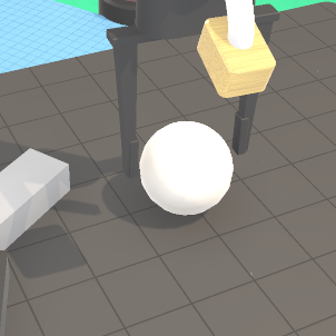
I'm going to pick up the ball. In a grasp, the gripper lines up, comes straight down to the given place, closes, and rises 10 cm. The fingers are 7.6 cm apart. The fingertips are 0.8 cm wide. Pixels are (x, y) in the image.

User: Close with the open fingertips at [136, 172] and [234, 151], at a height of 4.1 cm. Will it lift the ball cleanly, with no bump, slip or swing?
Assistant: Yes.
